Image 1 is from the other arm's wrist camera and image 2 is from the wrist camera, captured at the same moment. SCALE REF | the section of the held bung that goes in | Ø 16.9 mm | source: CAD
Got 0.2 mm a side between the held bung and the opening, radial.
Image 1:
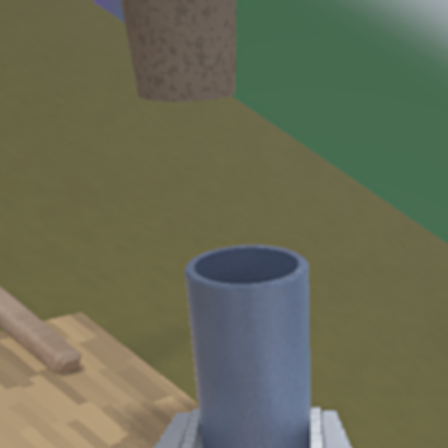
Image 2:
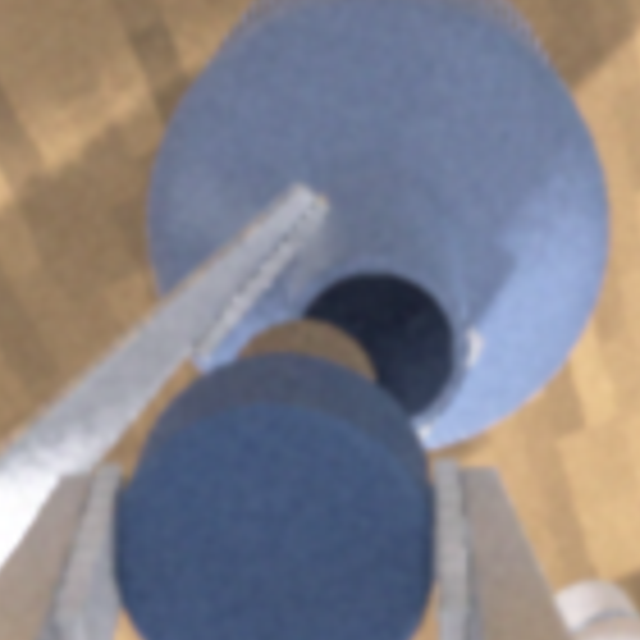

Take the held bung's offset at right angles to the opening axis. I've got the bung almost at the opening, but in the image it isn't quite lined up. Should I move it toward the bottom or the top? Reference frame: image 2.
bottom
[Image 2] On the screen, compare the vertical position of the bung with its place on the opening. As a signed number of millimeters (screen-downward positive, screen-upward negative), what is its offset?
-3.2 mm
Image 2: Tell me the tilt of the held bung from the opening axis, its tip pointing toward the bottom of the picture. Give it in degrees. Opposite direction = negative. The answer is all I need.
0
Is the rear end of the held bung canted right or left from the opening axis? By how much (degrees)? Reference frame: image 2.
0°
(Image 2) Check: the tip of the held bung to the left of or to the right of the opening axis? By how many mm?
left, 6.6 mm
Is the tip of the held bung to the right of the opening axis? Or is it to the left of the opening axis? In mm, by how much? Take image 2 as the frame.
left, 6.6 mm
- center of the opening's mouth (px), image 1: [246, 264]
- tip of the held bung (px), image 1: [187, 93]
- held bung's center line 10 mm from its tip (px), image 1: [180, 15]
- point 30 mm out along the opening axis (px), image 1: [235, 65]
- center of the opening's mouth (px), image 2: [374, 351]
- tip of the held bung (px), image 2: [301, 393]
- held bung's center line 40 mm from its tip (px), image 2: [277, 545]
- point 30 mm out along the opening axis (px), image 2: [371, 436]
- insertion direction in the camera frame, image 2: [-0.02, -0.37, 0.93]
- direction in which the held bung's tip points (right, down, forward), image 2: [-0.02, -0.37, 0.93]
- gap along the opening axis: 26.7 mm
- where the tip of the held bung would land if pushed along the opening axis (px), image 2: [312, 322]
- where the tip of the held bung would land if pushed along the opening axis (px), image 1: [202, 269]
